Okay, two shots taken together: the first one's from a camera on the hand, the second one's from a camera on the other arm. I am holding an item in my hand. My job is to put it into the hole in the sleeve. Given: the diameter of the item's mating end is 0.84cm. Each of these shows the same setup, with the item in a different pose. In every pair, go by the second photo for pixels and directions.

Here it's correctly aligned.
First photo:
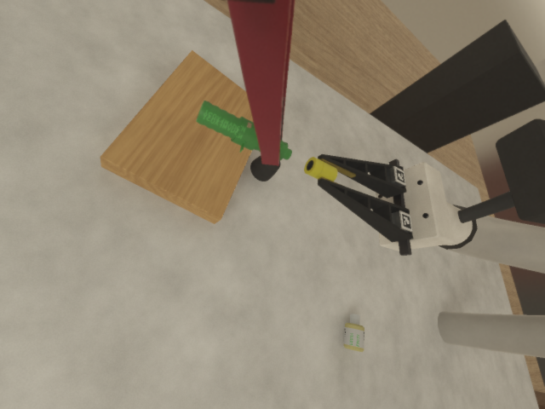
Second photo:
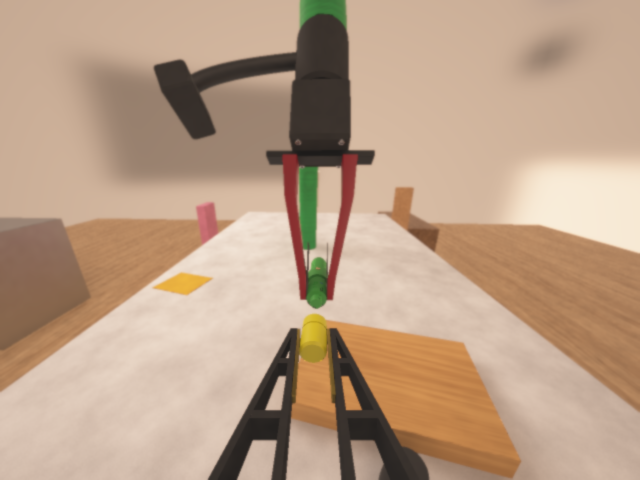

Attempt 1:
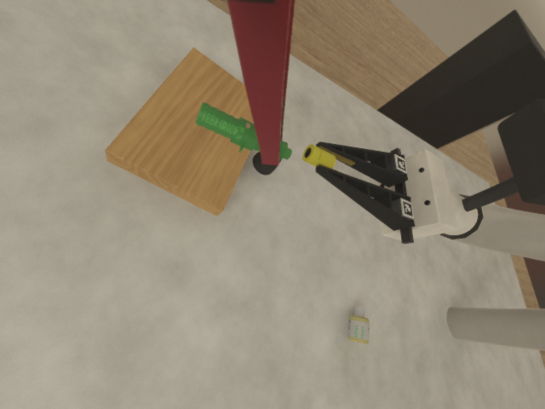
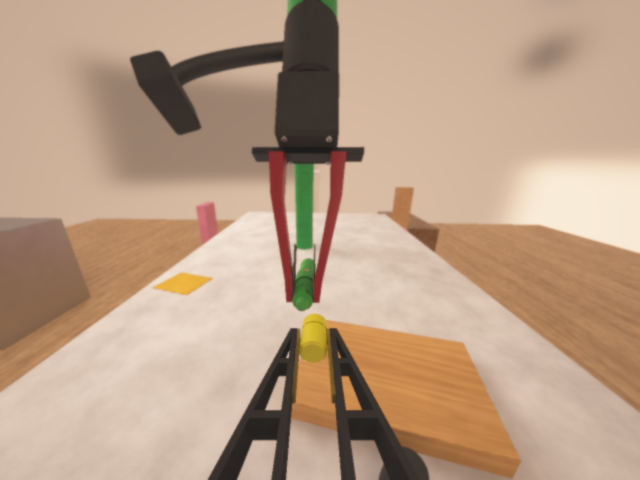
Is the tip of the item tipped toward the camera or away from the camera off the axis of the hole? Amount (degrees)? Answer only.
0°
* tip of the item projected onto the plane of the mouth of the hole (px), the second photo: [298, 322]
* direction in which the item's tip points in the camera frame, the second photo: [-0.05, 0.35, -0.94]

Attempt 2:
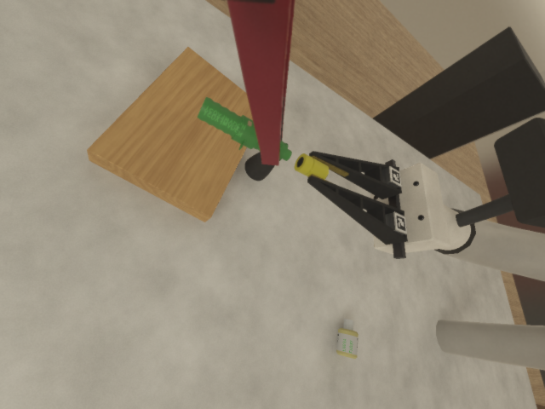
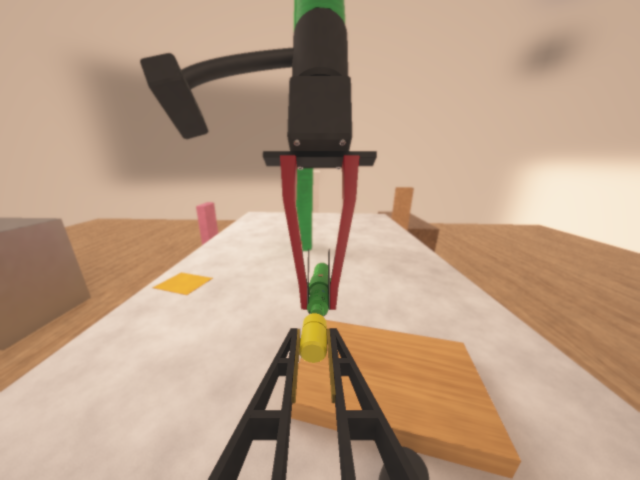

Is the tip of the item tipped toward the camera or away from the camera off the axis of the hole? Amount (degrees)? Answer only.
0°

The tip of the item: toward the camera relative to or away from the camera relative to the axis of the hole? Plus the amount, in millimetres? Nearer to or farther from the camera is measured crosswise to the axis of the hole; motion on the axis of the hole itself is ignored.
away, 0.9 mm
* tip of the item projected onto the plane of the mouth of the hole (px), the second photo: [316, 324]
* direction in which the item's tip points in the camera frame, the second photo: [-0.08, 0.35, -0.93]

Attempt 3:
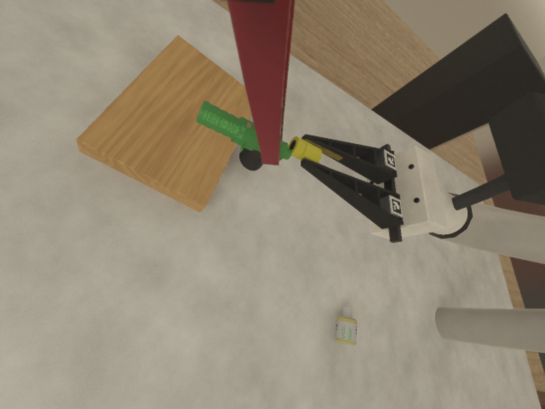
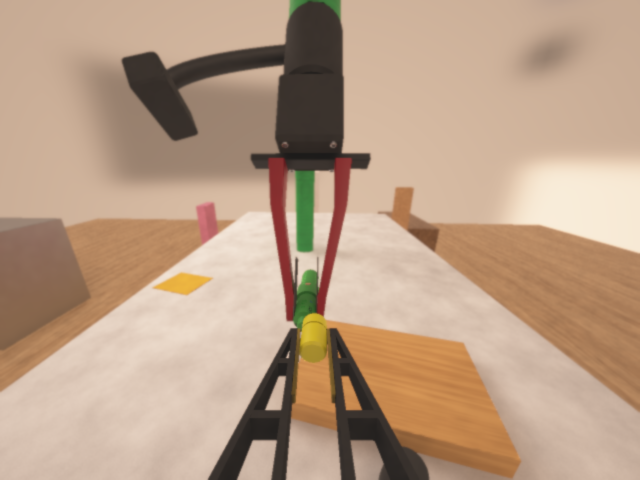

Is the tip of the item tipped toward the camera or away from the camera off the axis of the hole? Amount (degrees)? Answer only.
0°

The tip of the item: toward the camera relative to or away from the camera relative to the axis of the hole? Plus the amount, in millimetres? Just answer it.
away, 3.9 mm
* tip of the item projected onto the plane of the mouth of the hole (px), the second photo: [303, 327]
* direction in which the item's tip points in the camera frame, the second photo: [-0.05, 0.35, -0.94]

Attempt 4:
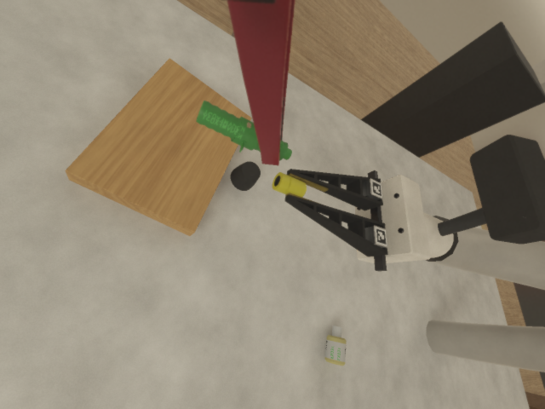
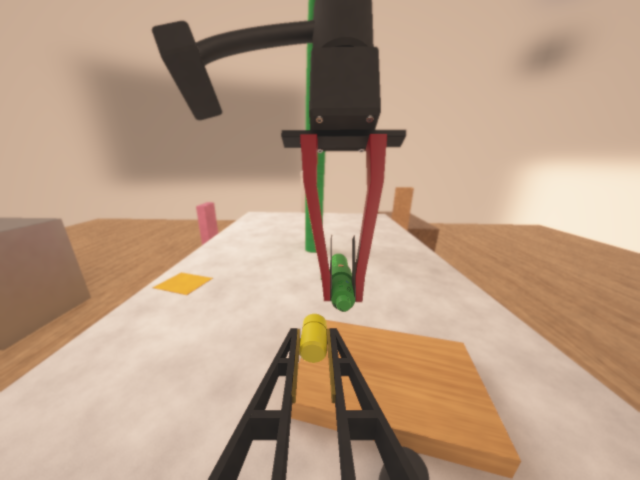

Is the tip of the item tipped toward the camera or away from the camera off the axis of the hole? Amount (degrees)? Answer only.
0°

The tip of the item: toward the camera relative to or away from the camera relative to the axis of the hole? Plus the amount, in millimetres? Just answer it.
toward, 12.1 mm
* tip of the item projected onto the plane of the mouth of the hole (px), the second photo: [343, 306]
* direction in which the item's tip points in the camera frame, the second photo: [-0.05, 0.34, -0.94]

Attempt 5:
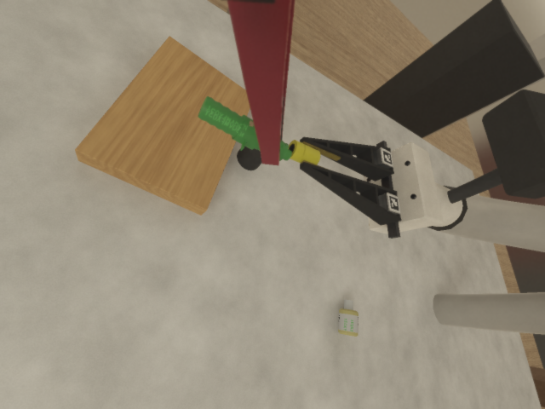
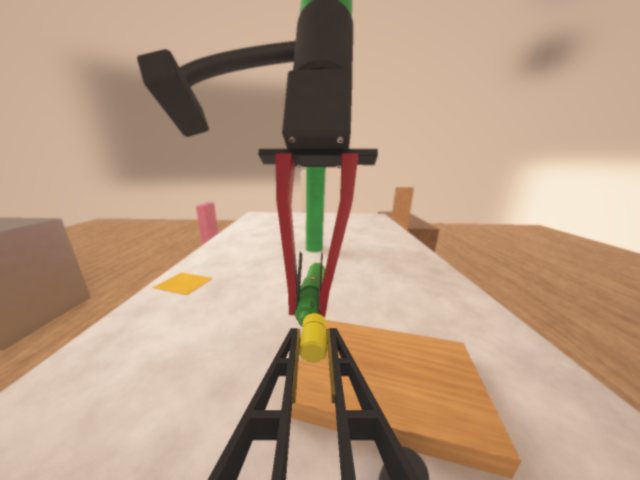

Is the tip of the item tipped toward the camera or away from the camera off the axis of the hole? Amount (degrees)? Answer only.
away, 4°

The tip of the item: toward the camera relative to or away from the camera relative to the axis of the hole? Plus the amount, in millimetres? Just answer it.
away, 1.4 mm
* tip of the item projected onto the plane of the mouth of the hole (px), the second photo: [304, 324]
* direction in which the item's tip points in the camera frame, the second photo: [-0.13, 0.40, -0.91]
